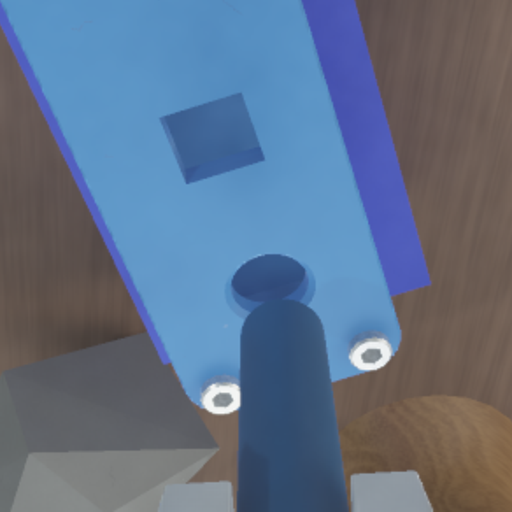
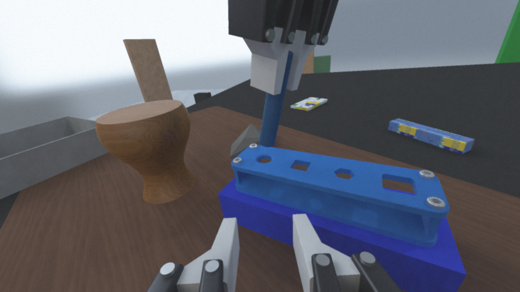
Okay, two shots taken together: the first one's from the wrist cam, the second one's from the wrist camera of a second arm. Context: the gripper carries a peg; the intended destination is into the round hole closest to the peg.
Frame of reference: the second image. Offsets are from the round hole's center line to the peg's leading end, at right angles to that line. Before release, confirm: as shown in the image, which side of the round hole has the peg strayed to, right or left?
Right

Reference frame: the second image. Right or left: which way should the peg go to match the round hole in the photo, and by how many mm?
Left, 2.8 mm

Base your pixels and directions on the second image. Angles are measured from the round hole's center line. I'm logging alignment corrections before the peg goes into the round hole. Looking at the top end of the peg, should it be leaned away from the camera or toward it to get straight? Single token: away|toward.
away

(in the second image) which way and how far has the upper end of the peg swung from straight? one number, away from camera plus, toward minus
-6°

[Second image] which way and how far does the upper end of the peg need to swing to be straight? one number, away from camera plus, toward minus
+6°

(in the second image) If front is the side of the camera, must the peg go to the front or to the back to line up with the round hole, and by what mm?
To the back, 2.9 mm.

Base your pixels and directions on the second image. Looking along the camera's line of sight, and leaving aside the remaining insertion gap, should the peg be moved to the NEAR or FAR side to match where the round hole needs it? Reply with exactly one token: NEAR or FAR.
FAR

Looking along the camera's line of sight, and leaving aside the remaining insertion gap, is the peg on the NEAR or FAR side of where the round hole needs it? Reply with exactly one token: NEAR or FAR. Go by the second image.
NEAR

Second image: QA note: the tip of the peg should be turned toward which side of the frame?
Right
